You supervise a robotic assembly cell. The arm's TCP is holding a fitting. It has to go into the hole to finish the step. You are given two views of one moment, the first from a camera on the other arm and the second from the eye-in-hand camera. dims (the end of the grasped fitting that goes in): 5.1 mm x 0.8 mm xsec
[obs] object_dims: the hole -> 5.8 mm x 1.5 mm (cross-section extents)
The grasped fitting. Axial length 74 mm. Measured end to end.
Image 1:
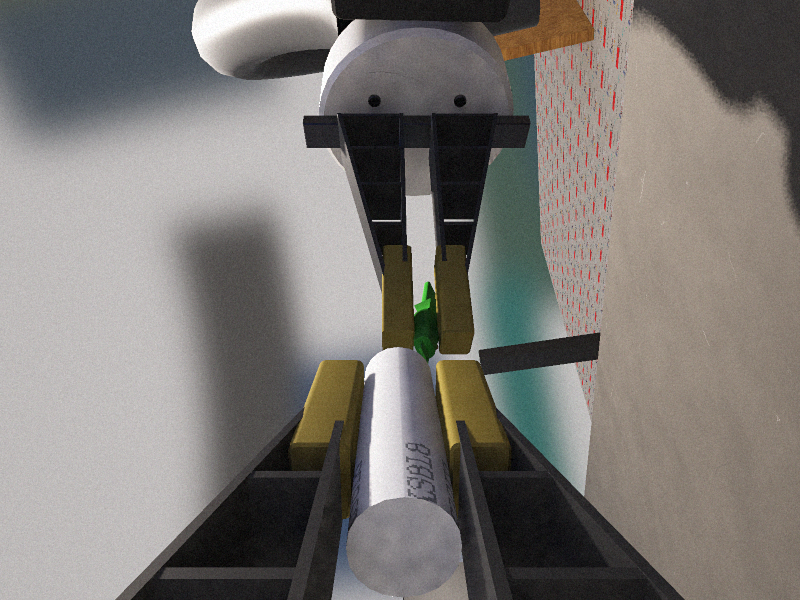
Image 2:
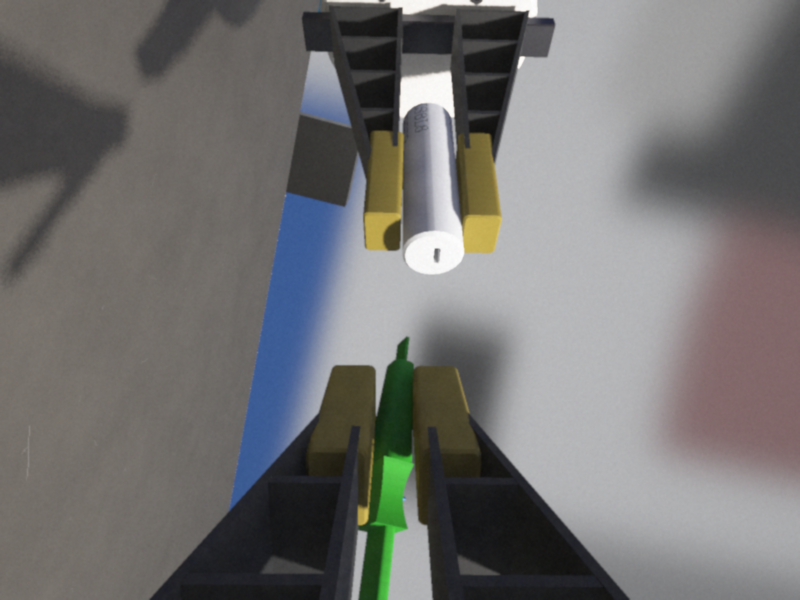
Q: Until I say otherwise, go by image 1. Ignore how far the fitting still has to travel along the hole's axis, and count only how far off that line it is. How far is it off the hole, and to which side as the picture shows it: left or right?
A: 7.8 mm to the right
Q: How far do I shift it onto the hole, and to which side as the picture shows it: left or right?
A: 7.8 mm to the left
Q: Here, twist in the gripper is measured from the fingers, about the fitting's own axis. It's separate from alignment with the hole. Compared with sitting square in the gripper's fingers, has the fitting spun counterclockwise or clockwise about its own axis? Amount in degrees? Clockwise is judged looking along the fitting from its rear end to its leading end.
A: Clockwise, 26°
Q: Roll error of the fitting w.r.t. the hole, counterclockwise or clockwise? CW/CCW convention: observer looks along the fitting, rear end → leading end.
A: Clockwise
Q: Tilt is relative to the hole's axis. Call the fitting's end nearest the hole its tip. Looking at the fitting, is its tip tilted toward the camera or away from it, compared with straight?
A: toward
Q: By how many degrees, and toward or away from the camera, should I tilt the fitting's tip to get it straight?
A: 2 degrees, away from the camera.
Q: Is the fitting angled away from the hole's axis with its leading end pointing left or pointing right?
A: Left
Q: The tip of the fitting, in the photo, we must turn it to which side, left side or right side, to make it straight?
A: right
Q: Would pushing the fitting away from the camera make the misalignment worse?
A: Yes
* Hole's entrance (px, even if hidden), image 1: (394, 378)
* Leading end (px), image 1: (423, 356)
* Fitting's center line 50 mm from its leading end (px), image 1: (429, 306)
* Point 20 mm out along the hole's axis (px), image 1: (393, 347)
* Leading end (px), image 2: (403, 340)
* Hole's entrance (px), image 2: (436, 256)
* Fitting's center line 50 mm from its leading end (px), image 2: (374, 583)
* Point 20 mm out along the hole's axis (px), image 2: (439, 322)
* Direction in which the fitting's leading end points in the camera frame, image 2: [0.11, -0.81, 0.57]
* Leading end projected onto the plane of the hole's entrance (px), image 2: (403, 265)
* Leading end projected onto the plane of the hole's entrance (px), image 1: (429, 393)
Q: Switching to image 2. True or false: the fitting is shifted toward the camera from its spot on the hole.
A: False
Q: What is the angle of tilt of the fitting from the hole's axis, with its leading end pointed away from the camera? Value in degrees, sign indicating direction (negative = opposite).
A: -1
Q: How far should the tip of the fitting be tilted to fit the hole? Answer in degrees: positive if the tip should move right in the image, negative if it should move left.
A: -6°
